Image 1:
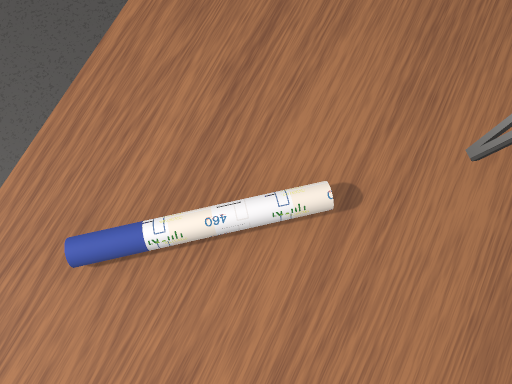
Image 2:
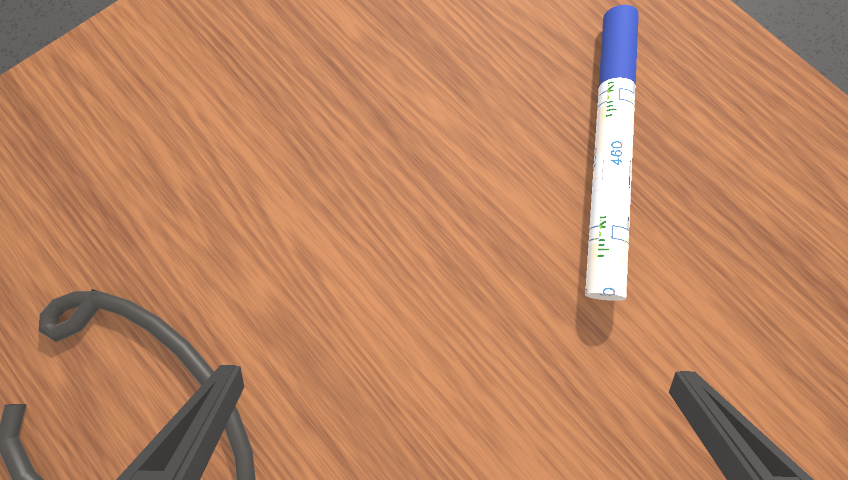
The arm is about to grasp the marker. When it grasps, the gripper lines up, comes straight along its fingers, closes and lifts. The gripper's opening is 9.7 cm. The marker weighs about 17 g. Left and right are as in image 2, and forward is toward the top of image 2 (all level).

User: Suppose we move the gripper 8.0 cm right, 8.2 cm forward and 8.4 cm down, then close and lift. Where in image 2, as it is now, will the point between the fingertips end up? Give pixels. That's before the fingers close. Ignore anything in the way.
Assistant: [615, 178]

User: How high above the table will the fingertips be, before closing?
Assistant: 0.7 cm

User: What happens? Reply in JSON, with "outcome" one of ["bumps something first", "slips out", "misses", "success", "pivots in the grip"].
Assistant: {"outcome": "success"}

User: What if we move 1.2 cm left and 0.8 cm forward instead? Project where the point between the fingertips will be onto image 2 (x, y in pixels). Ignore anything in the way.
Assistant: [404, 344]

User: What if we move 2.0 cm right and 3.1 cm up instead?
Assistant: [597, 387]

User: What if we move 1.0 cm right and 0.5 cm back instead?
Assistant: [501, 401]

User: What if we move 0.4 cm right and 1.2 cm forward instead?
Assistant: [473, 326]

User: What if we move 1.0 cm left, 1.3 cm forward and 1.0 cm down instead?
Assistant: [416, 321]
